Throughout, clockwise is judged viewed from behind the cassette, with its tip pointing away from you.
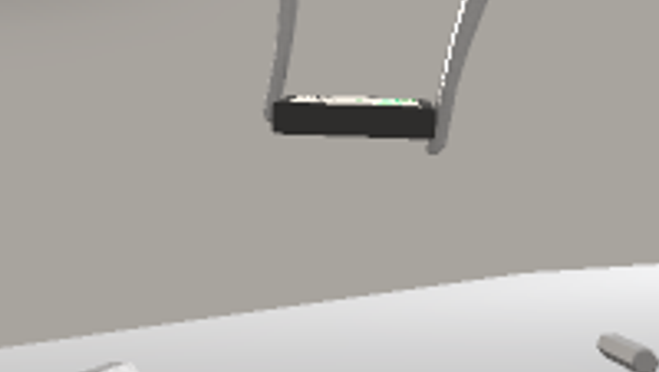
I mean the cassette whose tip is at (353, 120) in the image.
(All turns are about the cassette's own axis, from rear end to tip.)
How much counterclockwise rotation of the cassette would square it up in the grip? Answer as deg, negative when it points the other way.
9

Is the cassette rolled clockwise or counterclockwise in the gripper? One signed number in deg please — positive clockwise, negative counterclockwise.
9
